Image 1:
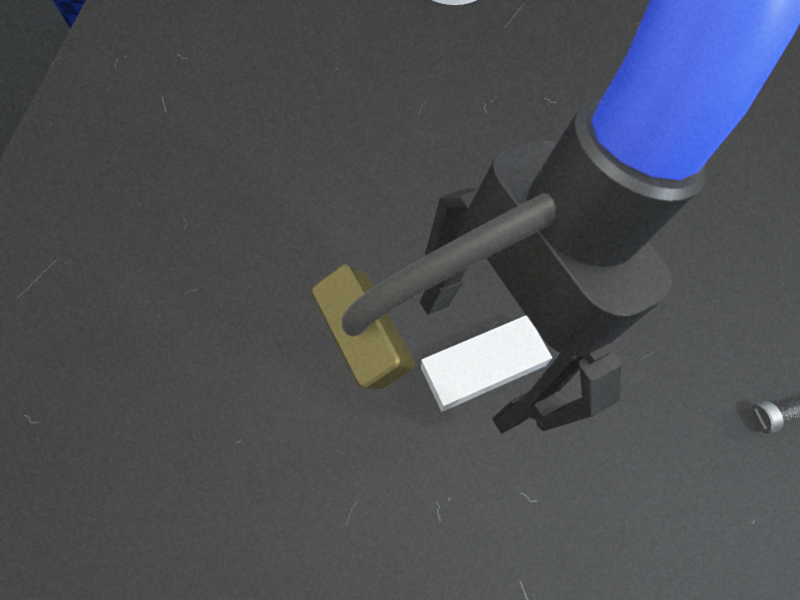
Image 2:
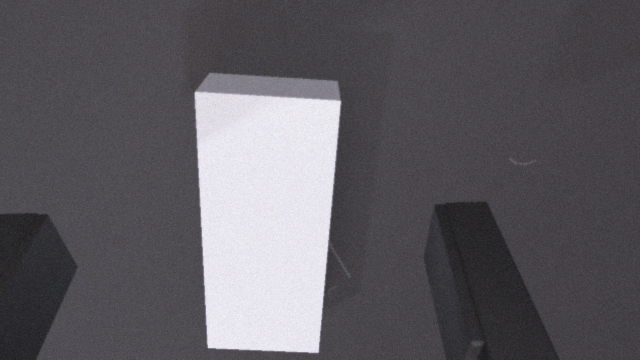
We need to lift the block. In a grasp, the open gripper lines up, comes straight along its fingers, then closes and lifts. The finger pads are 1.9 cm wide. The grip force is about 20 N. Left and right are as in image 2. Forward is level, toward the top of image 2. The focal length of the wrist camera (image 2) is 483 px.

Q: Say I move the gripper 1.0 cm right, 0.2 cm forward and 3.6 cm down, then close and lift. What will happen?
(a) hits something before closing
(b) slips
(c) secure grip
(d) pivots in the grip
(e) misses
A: c
